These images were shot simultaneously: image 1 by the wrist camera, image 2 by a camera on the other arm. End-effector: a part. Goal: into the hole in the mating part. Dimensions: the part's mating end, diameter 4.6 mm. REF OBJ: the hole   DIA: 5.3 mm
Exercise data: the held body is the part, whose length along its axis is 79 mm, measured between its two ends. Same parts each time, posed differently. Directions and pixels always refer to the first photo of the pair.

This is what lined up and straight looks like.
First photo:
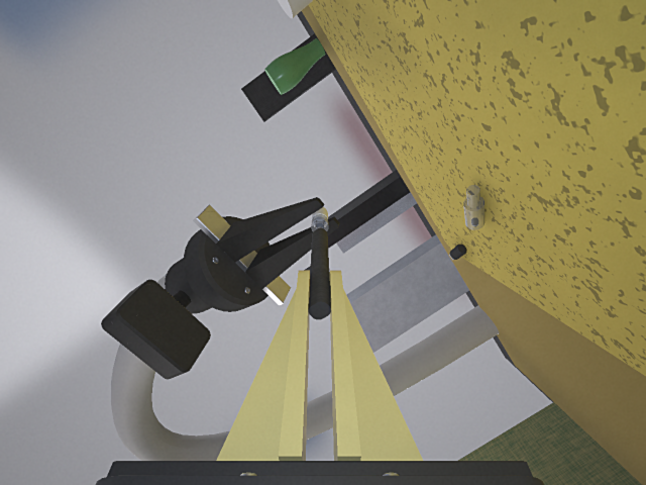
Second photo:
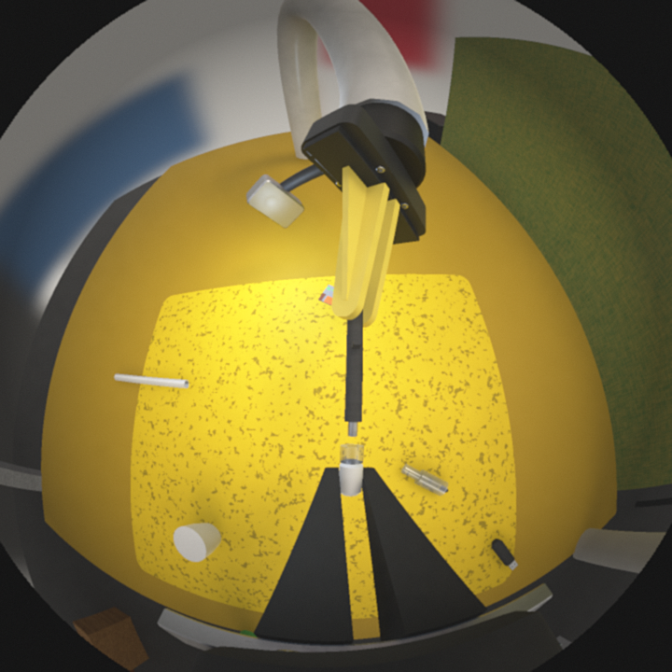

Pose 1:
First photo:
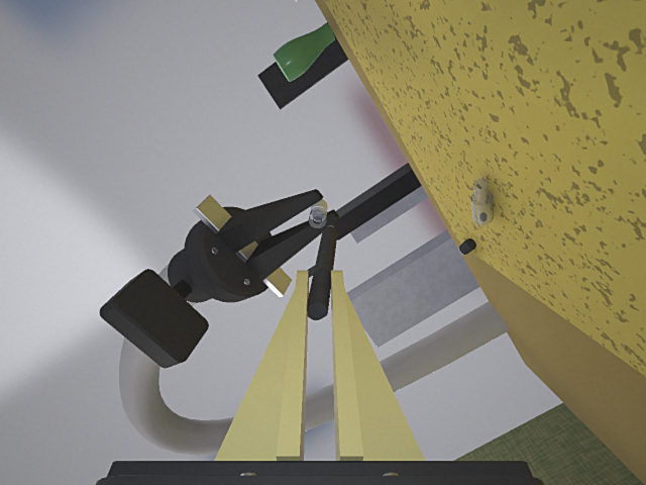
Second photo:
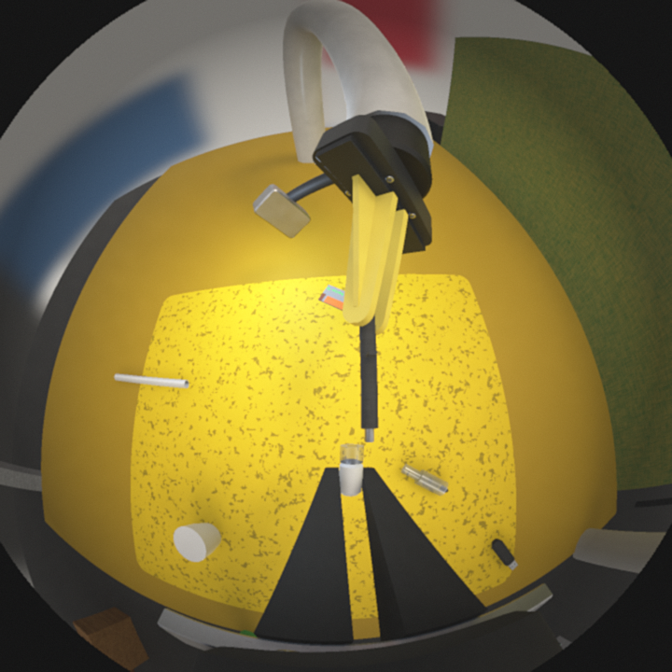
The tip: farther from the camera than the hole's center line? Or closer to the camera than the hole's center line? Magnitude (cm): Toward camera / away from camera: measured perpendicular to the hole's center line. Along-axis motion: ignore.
0.4 cm farther

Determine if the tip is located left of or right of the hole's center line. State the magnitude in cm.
0.8 cm right

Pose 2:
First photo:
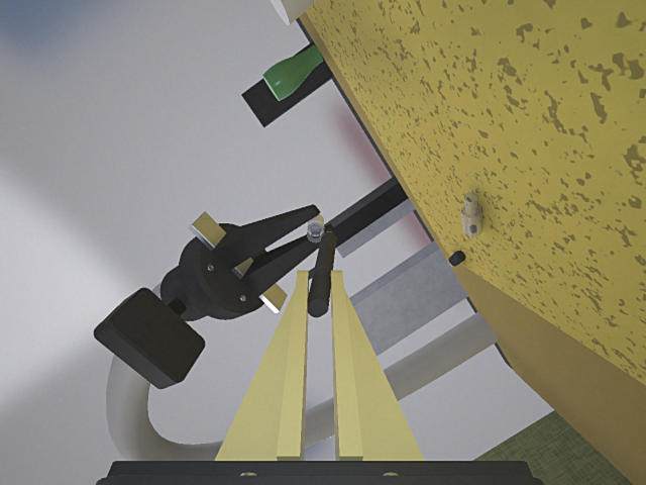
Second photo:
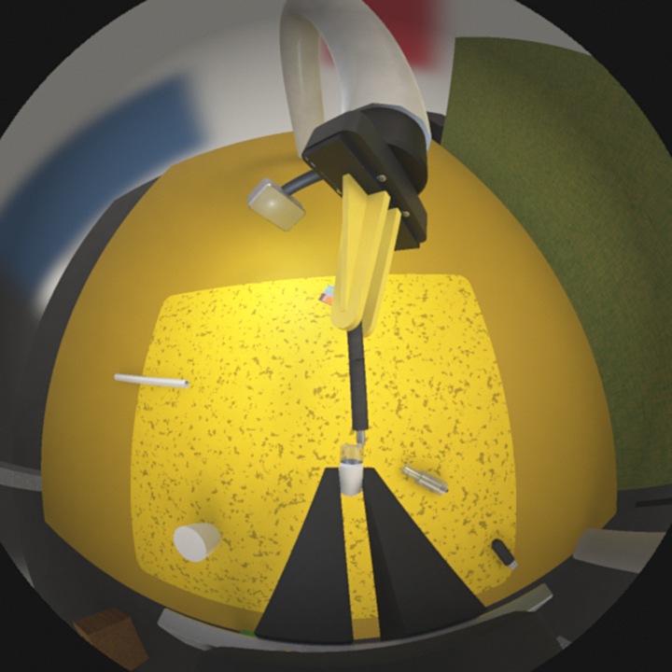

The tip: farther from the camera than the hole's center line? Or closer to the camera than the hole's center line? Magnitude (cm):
0.0 cm

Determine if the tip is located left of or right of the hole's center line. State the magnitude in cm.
0.8 cm right

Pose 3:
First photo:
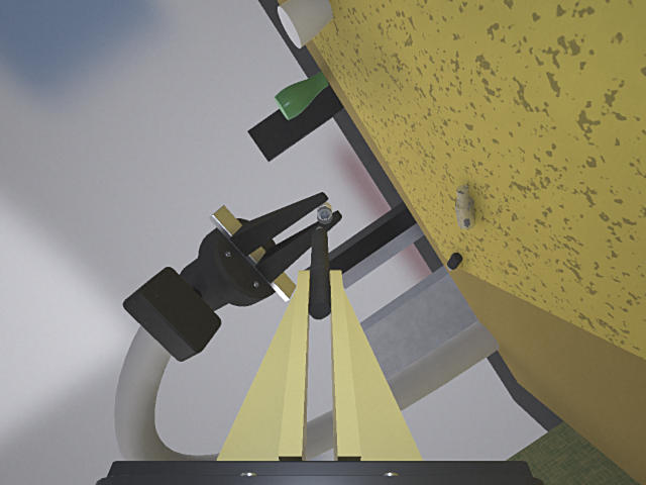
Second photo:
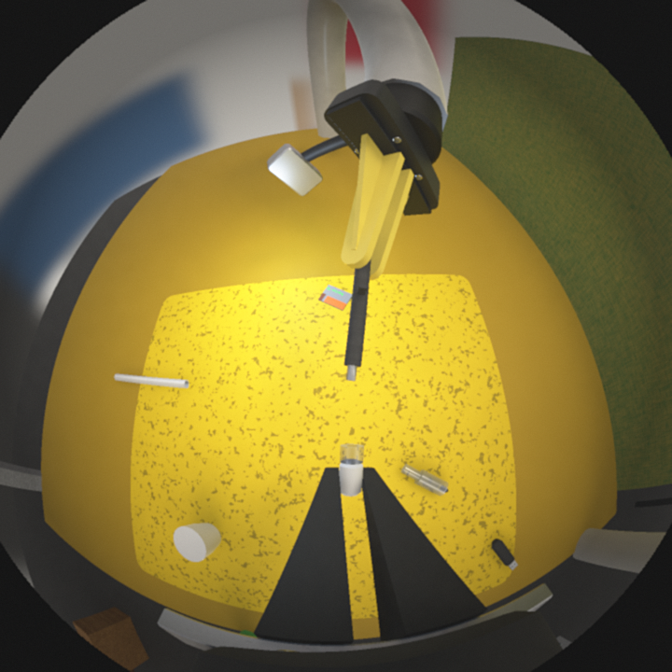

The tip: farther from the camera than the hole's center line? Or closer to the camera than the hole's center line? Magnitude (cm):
0.0 cm

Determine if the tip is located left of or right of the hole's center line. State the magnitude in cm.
0.3 cm left
